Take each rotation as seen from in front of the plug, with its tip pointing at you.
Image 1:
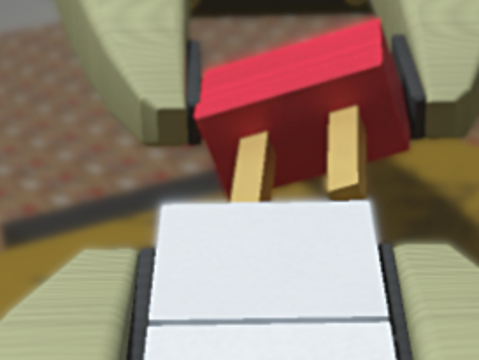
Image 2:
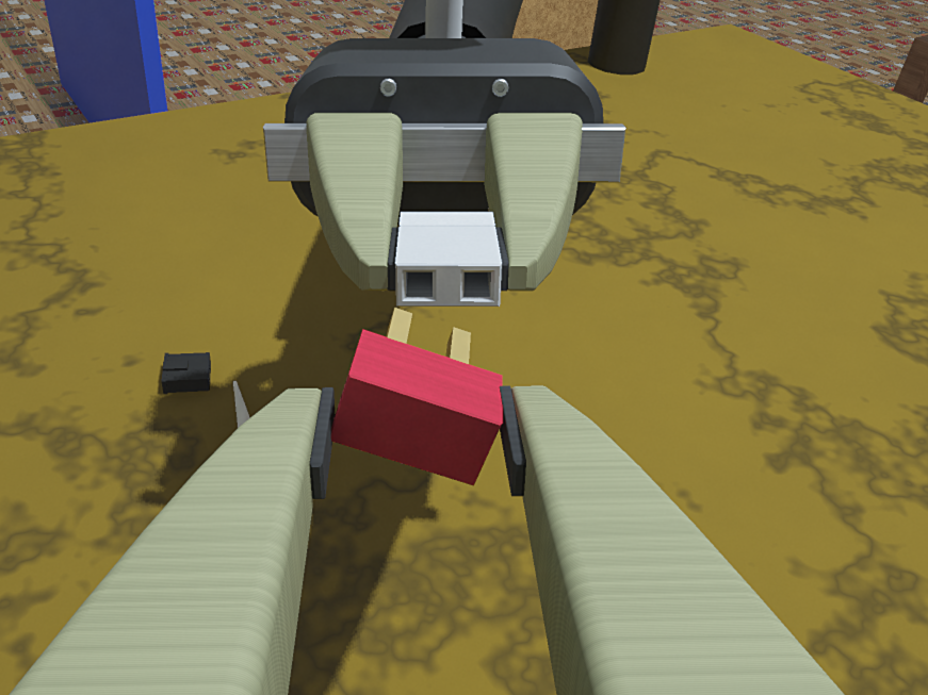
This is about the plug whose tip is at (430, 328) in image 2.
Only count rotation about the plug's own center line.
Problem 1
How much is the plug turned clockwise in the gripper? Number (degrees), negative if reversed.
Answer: -18.4
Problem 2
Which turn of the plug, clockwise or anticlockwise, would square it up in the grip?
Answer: clockwise
